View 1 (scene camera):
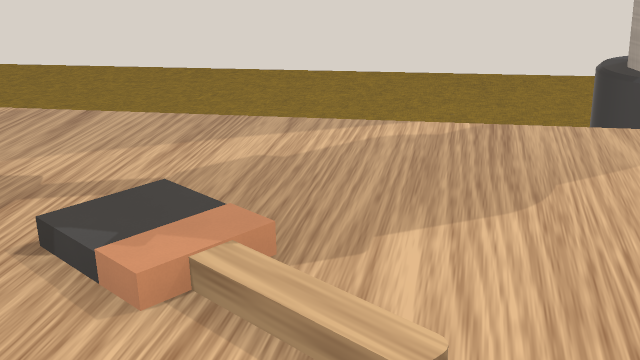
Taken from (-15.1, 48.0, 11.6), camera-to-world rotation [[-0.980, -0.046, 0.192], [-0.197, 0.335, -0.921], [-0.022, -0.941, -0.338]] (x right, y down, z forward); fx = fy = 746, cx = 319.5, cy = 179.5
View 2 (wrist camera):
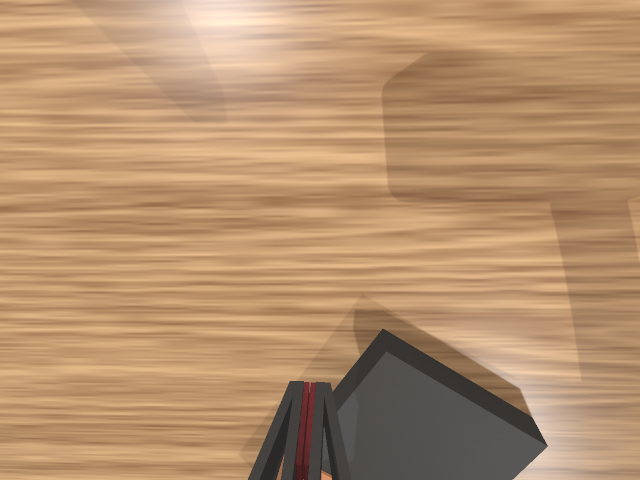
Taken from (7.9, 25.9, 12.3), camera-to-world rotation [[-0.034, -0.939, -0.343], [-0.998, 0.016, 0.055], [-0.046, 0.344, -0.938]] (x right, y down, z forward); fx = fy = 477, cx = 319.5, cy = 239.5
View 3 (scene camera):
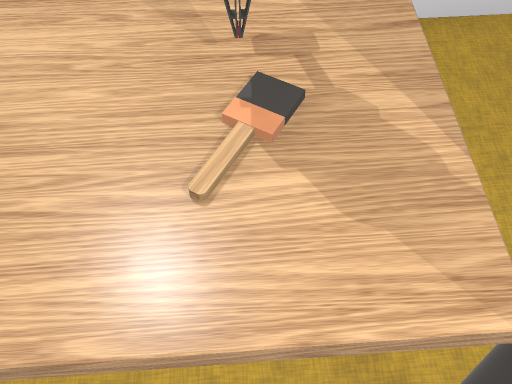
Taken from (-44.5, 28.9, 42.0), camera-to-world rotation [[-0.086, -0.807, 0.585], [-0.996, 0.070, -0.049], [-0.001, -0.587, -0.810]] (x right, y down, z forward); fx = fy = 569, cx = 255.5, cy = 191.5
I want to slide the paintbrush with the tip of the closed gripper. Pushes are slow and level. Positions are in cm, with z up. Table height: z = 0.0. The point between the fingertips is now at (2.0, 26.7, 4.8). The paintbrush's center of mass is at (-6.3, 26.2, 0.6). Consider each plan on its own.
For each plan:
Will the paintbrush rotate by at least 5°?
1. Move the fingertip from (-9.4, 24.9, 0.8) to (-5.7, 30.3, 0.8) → Yes.
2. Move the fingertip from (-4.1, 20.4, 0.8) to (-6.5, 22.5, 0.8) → No.
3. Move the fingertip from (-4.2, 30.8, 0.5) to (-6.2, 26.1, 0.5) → No.
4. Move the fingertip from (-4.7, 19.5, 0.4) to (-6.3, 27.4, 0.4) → Yes.
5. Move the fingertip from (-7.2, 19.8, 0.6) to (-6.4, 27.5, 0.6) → No.
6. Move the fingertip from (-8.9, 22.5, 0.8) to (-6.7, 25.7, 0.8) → No.
